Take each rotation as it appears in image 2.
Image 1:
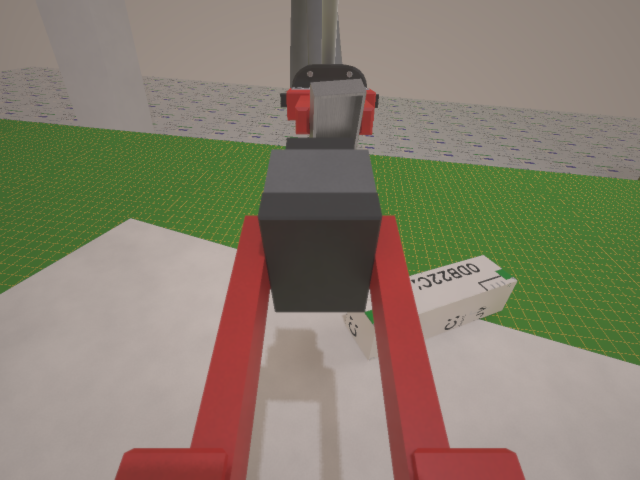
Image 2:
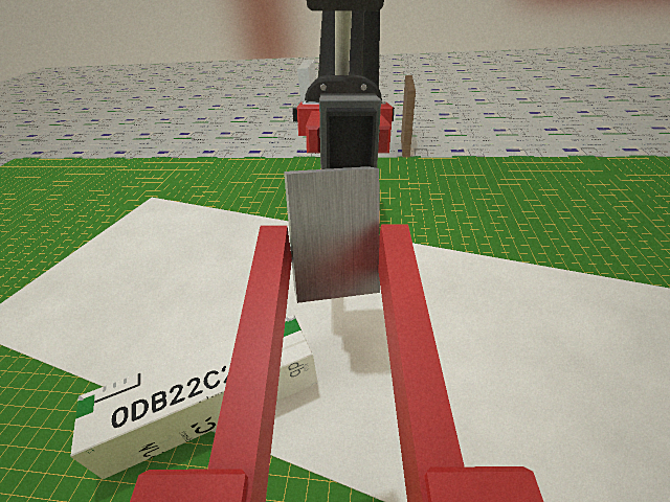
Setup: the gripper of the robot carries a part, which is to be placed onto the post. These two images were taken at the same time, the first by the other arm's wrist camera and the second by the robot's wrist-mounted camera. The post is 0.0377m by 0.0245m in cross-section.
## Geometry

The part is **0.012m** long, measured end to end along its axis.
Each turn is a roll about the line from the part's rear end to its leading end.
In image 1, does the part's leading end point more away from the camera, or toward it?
toward

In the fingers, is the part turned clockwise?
no

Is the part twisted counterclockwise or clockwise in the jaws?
counterclockwise
